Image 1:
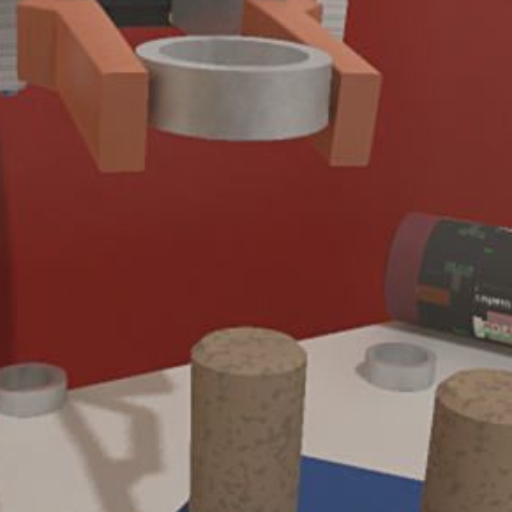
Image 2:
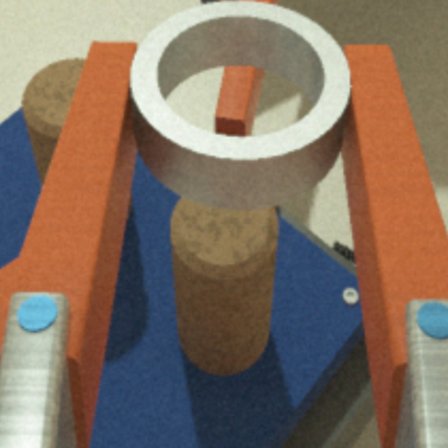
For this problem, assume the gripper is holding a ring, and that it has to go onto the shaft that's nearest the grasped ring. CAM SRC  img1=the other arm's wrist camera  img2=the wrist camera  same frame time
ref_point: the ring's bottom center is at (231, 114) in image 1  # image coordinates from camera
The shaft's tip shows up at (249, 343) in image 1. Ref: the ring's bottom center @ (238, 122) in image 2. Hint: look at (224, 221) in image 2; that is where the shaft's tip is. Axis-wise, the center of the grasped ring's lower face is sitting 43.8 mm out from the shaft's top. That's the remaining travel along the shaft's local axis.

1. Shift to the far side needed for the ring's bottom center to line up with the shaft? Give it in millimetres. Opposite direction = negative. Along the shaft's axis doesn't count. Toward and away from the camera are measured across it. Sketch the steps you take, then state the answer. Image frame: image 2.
Image 2: bottom at (238, 122), shaft at (224, 221)
Image 1: bottom at (231, 114), shaft at (249, 343)
Let g be the gap along the axis, d the offset away from image 2's camera, and s the offset to the right in image 2
s ≈ 2.4 mm
In image 2 it looks 15.8 mm out along the axis: 0.47 g + 0.88 d - 0.01 s = 15.8
In image 1 it looks 42.7 mm out along the axis: 0.94 g - 0.32 d - 0.11 s = 42.7
Solving: g = 43.9 mm, d = -5.4 mm
=> 5.4

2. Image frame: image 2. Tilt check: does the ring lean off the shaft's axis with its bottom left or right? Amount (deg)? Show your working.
Bottom at (238, 122)
10 mm back along its center line: (240, 81)
If it were straight, that would be at (239, 87)
The difference has a component of 0.5 px right
At about 6.07 px/mm, that's 0.5 / 6.07 = 0.1 mm
Its top leans asin(0.1 / 10) = 1° that way, so its bottom points left
=> Left, 1 deg

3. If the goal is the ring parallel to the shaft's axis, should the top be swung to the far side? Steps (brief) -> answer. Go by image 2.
If it were straight, the ring would be seen about 34° from end-on
It's seen about 42° from end-on
Its top leans 42 - 34 = 8° to the far side, so its bottom points to the near side
=> No
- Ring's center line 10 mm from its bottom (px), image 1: (233, 63)
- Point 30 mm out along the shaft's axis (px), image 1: (252, 191)
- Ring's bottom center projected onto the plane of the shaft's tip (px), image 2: (235, 246)
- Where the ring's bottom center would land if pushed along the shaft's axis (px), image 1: (229, 335)

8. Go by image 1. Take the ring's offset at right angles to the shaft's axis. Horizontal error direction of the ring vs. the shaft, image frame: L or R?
L

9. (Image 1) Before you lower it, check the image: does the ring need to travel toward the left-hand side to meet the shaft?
No

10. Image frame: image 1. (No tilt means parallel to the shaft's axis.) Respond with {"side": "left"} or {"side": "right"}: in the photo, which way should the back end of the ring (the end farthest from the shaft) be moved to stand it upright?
{"side": "left"}

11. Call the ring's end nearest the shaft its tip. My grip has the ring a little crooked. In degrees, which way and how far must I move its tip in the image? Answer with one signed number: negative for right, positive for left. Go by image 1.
-2°
